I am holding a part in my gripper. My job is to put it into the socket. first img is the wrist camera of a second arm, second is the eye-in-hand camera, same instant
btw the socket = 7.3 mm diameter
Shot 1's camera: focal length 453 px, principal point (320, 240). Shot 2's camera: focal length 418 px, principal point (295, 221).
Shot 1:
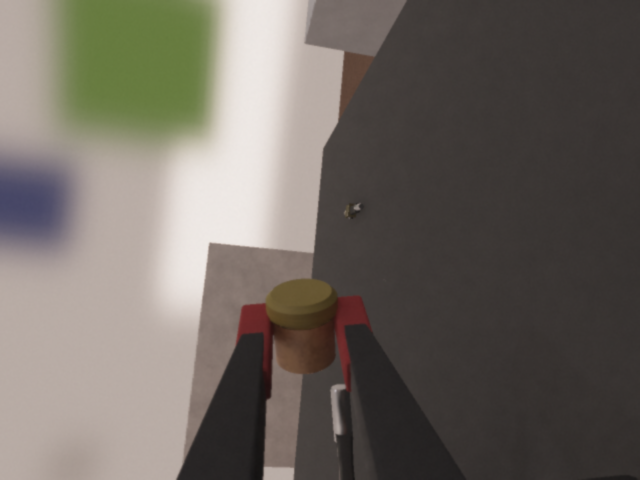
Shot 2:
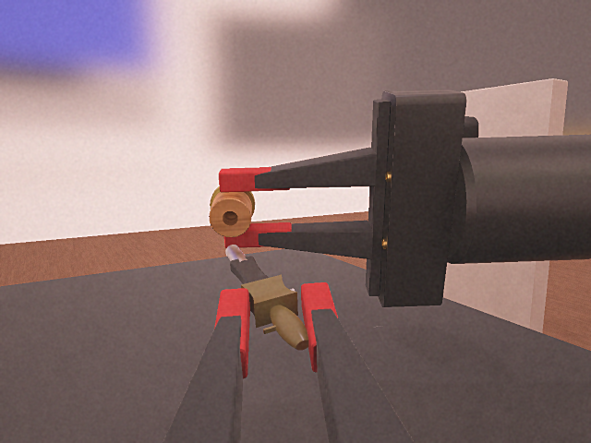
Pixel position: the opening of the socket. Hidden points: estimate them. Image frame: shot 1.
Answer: (306, 356)
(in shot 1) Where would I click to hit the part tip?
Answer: (339, 386)
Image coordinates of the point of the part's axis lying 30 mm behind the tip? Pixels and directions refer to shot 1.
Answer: (346, 474)
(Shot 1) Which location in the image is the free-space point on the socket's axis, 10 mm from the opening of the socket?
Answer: (307, 381)
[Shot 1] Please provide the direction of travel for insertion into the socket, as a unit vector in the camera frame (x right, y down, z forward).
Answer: [-0.05, -0.94, -0.34]
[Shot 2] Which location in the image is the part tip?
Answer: (232, 250)
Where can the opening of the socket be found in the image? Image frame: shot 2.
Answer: (230, 218)
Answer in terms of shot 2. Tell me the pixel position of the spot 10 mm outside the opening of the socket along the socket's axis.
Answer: (228, 226)
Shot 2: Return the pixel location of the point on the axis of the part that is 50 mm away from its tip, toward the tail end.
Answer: (273, 305)
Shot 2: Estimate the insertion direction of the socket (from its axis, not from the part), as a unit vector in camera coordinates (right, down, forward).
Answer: [-0.08, -0.36, 0.93]
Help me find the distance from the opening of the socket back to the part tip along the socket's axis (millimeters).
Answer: 12.8 mm
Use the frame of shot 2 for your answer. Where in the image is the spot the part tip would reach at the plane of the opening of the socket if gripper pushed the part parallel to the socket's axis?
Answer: (233, 239)
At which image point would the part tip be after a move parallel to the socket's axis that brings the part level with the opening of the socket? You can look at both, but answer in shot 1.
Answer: (338, 354)
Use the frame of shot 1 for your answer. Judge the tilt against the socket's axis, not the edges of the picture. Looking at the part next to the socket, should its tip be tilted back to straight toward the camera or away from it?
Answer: Its tip should be tilted back toward the camera.
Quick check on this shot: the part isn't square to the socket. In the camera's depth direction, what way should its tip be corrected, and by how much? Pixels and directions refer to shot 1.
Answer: Toward the camera, 20°
